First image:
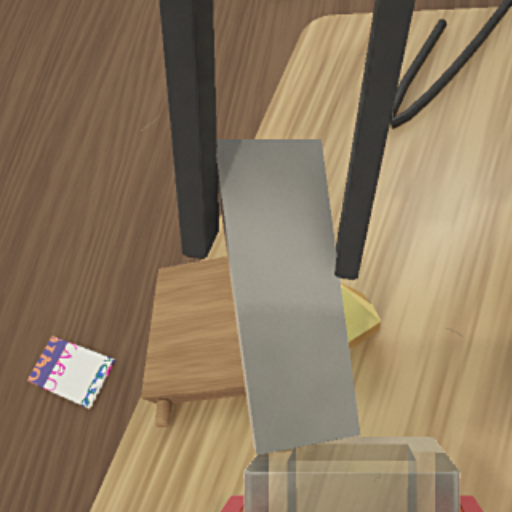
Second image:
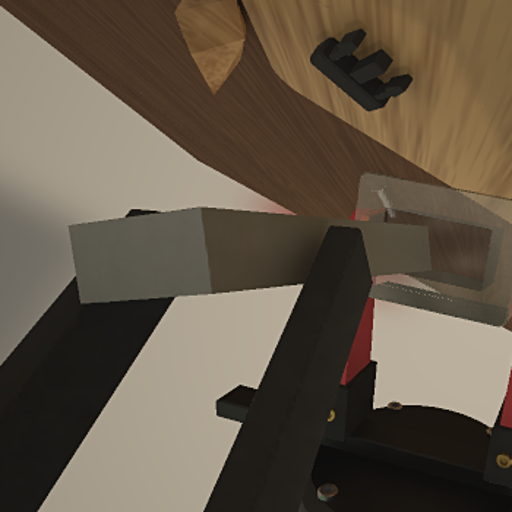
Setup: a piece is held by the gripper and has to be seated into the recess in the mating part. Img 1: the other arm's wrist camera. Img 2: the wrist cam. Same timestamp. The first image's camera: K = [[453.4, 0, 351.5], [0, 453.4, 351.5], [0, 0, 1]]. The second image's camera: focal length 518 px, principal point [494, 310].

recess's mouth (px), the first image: [351, 451]
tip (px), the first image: [305, 440]
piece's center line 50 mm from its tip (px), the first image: [271, 187]
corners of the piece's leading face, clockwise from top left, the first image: [253, 446], [347, 428], [360, 435], [256, 455]
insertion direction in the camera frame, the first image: [0.00, 1.00, 0.04]
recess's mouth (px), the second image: [433, 249]
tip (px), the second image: [387, 252]
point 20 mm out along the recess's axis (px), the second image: [401, 255]
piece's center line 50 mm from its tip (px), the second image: [192, 256]
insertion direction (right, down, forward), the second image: [0.17, -0.17, 0.97]
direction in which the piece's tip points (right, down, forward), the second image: [0.29, -0.12, 0.95]
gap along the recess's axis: 0.0028 m
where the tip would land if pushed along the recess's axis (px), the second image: [392, 251]
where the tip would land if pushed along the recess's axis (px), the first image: [306, 454]

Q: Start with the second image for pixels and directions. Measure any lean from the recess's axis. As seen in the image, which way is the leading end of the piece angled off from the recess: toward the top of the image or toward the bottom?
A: bottom

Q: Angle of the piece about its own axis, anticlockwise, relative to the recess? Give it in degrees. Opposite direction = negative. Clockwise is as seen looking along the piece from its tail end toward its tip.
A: 17

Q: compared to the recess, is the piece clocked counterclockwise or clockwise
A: counterclockwise

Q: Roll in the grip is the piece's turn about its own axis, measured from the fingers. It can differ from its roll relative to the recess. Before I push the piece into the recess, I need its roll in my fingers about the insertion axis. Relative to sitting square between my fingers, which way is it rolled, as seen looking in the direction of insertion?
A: Counterclockwise

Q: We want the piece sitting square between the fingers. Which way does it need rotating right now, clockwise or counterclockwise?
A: It needs rotating clockwise, by 10°.

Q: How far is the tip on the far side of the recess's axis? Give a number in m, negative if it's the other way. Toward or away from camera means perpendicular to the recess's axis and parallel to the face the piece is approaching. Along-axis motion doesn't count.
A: 0.0093

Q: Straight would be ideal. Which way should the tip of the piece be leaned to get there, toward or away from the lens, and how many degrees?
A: Away from the lens, 7°

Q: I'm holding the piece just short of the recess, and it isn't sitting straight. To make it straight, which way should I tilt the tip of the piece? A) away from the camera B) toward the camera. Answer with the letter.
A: A

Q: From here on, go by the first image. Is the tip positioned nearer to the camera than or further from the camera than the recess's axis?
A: nearer

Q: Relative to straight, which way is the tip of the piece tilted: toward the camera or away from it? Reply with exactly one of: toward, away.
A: toward
